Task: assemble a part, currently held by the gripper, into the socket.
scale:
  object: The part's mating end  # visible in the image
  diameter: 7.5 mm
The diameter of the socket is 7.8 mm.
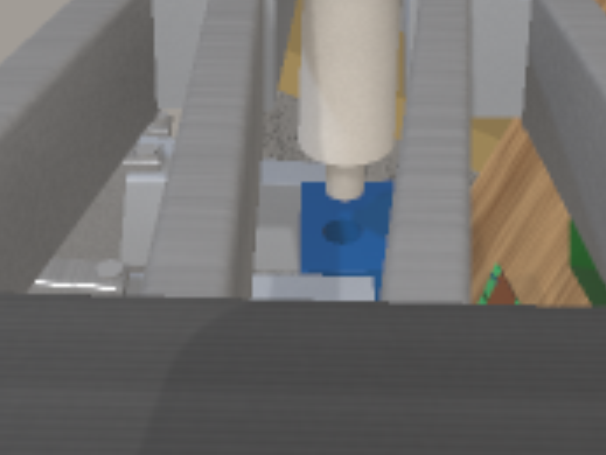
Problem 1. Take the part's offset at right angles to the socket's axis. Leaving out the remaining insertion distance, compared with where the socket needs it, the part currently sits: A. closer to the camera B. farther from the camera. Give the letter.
B
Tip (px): [344, 190]
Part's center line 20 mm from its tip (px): [348, 90]
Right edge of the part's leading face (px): [363, 190]
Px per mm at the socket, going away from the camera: 3.2
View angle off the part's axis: 59 degrees
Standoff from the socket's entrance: 6 mm
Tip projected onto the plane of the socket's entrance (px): [343, 220]
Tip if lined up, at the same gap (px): [344, 200]
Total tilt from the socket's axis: 0 degrees
